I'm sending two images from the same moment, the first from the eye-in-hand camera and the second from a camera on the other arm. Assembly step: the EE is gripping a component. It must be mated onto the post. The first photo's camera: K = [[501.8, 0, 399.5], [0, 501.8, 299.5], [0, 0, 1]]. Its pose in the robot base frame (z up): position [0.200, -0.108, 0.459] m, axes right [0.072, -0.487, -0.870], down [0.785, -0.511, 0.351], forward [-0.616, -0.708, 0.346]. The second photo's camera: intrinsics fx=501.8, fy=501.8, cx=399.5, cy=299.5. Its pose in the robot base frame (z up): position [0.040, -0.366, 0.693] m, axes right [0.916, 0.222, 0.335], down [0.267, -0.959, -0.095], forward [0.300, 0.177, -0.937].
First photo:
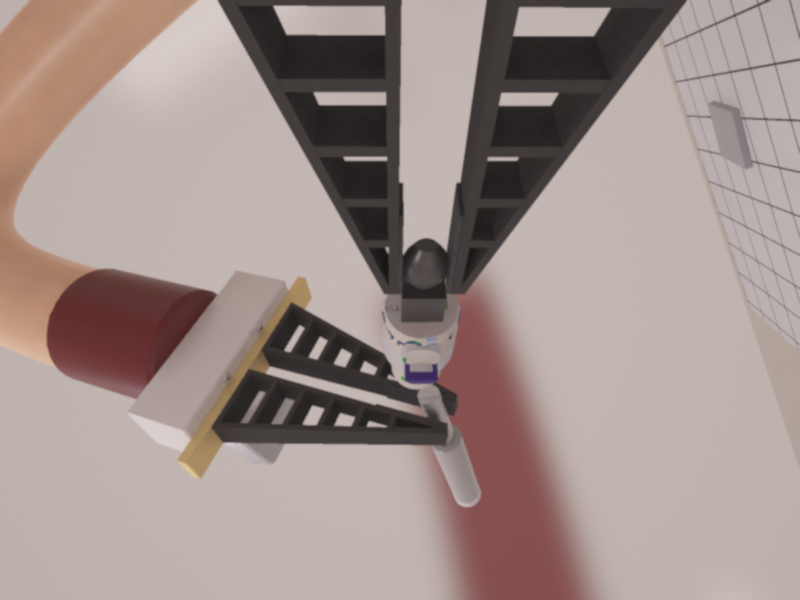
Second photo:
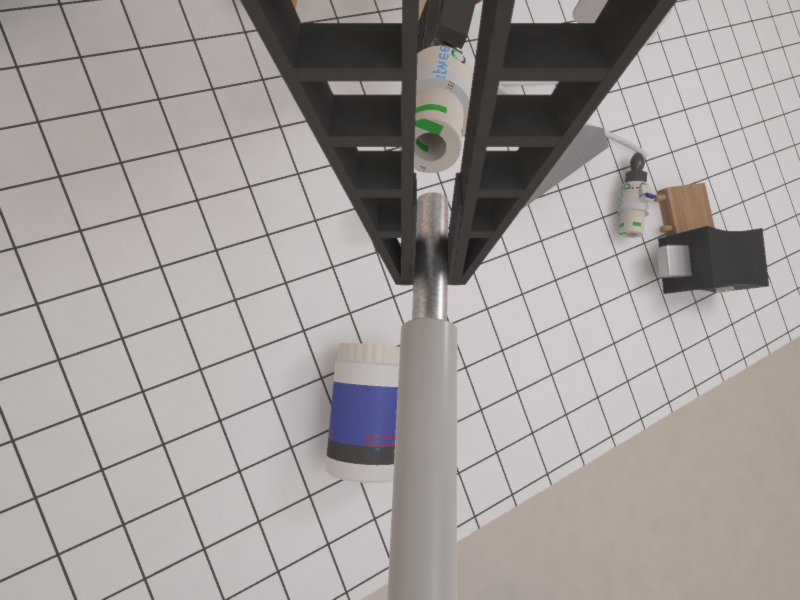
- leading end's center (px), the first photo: (416, 366)
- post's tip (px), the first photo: (428, 394)
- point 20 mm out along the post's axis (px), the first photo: (419, 371)
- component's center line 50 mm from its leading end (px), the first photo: (421, 305)
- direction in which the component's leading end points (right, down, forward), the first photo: [-0.01, 0.54, 0.84]
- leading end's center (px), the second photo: (430, 147)
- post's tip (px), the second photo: (432, 201)
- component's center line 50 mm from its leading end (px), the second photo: (439, 78)
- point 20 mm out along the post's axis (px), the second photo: (433, 153)
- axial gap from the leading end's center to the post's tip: 21.1 mm
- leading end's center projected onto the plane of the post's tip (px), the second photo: (428, 198)
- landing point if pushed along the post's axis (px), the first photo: (426, 391)
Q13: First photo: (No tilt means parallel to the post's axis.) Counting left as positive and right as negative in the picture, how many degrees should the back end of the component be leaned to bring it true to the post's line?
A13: 11°
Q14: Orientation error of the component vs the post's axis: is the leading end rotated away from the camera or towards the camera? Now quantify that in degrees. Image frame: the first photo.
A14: away, 13°
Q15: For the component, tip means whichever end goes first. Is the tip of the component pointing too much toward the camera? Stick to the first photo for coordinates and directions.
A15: No
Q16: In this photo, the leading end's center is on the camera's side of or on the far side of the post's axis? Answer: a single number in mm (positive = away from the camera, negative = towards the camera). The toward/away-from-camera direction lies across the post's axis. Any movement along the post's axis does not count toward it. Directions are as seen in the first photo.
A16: 2.2
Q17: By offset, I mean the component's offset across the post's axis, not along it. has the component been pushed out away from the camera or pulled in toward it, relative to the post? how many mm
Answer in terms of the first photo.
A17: pushed out away from the camera, 2.2 mm
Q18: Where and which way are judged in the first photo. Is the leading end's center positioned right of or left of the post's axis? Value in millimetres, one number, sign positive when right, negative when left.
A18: -0.5
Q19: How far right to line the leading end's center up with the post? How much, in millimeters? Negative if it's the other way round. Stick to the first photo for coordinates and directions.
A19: 0.5
